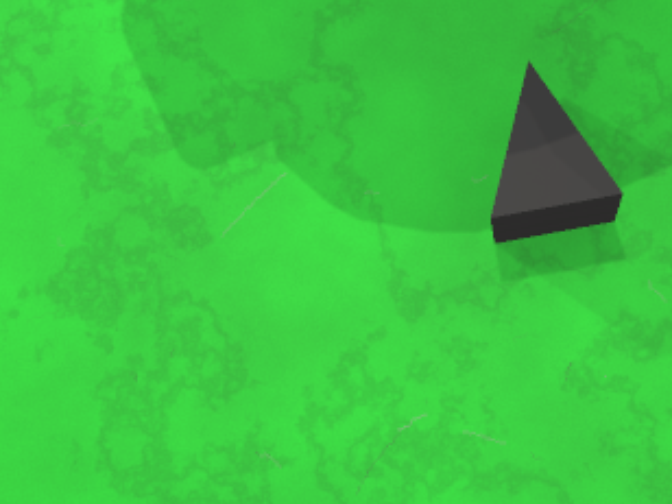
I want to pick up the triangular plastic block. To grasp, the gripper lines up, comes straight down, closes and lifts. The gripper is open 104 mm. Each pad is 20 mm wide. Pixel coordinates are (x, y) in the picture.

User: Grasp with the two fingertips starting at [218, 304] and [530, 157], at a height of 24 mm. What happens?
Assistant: A finger hits the triangular plastic block on the way in.
